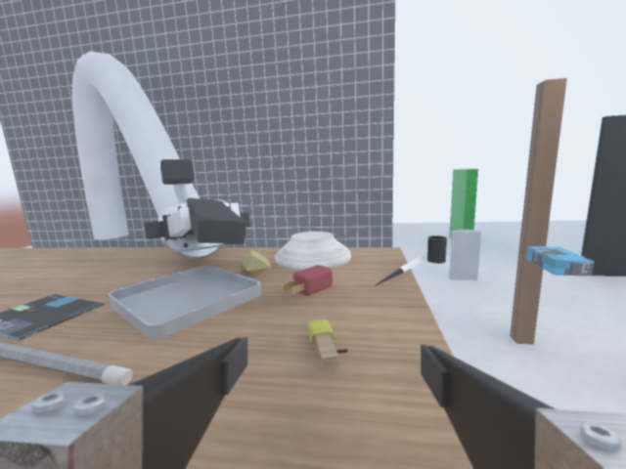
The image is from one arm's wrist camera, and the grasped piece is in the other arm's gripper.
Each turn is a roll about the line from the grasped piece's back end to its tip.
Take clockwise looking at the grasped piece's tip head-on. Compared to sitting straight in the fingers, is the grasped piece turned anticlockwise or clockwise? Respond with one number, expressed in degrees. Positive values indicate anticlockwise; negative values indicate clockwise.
-11
